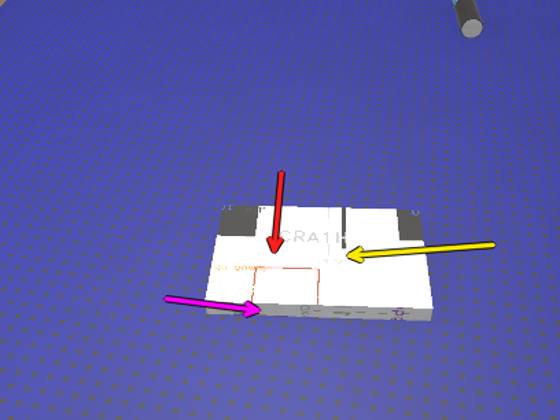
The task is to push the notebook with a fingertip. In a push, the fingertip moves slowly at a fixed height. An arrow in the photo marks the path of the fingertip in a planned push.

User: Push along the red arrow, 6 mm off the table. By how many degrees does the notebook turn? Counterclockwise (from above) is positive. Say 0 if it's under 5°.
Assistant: 23
